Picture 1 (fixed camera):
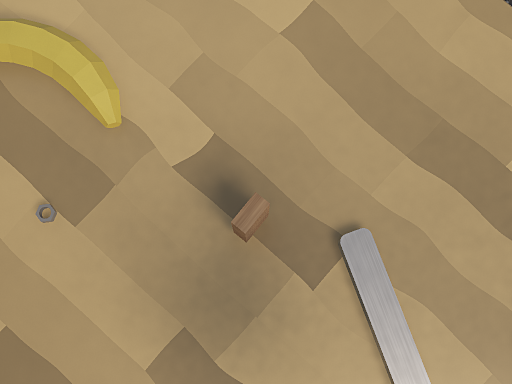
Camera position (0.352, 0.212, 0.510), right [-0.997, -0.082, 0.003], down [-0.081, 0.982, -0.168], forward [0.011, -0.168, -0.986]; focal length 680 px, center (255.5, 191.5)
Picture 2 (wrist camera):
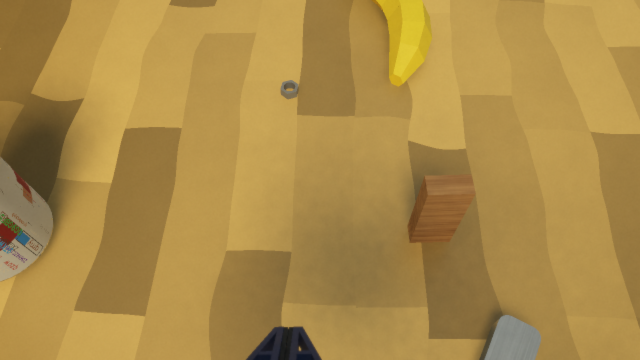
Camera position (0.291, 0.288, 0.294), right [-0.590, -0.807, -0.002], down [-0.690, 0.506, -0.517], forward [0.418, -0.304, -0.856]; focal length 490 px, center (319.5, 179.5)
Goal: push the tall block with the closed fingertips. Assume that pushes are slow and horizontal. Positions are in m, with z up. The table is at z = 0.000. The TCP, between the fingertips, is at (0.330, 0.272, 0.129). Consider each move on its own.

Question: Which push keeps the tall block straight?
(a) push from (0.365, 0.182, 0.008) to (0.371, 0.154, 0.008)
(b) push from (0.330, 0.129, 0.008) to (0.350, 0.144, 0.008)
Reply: (b)

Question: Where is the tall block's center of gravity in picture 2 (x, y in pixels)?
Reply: (438, 211)
